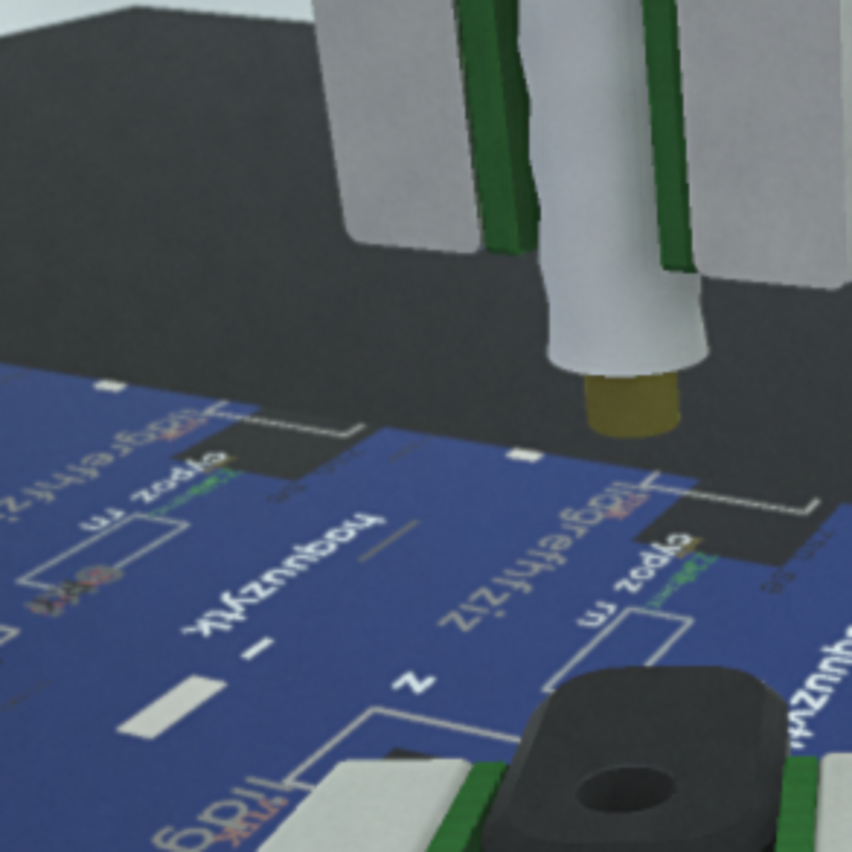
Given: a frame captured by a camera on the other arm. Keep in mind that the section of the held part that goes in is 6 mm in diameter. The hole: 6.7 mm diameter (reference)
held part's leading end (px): [634, 423]
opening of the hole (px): [626, 787]
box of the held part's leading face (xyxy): [588, 409, 680, 438]
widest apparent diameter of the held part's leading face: 92 px
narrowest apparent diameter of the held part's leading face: 29 px
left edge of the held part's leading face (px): [588, 425]
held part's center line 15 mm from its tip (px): [617, 196]
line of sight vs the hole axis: 62°
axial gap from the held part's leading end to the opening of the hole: 24.4 mm
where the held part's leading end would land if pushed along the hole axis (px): [654, 748]
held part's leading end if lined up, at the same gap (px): [602, 449]
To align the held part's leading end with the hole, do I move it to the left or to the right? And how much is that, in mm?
2.1 mm left
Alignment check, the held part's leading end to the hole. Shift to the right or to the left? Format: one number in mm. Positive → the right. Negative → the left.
-2.1
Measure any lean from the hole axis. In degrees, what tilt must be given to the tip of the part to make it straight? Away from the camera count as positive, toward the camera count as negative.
-3°
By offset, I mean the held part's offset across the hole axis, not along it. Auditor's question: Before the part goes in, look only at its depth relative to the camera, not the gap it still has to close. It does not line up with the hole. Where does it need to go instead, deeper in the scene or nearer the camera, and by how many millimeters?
Nearer the camera, 5.6 mm
